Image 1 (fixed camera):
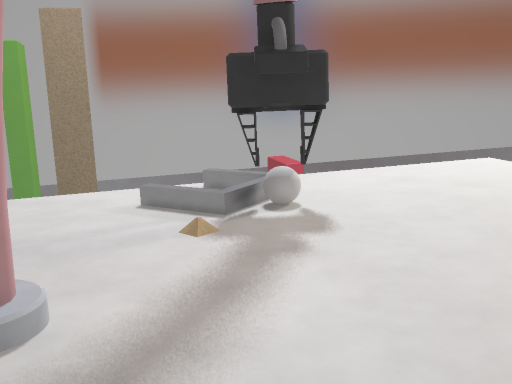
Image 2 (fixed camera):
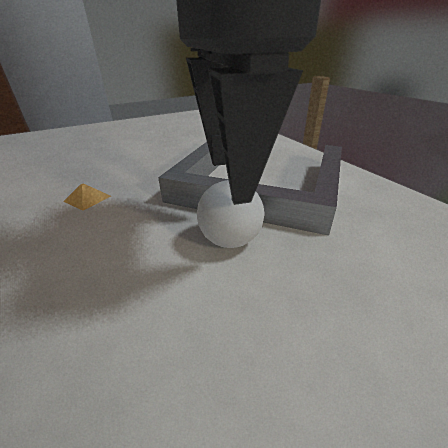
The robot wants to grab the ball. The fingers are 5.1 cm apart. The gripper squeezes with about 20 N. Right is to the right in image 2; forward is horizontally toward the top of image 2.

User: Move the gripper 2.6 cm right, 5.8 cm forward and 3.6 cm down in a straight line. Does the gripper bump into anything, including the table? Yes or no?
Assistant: Yes
